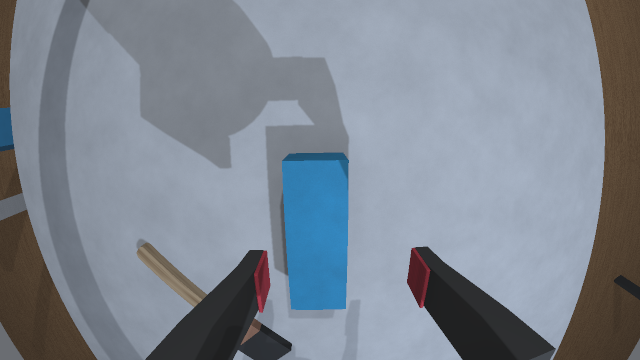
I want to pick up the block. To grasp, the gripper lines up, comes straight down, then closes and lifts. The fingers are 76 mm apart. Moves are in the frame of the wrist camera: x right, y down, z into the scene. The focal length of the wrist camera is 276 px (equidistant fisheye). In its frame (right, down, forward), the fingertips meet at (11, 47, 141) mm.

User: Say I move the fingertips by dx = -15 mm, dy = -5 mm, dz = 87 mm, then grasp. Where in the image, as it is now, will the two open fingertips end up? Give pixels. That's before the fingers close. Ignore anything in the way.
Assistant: (270, 230) and (360, 229)

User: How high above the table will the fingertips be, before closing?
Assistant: 21 mm

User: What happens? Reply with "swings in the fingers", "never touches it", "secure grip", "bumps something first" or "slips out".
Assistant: secure grip

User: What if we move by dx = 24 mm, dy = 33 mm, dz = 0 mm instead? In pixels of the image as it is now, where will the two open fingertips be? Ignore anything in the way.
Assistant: (313, 322) and (441, 313)

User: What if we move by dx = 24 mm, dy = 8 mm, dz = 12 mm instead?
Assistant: (313, 276) and (437, 269)
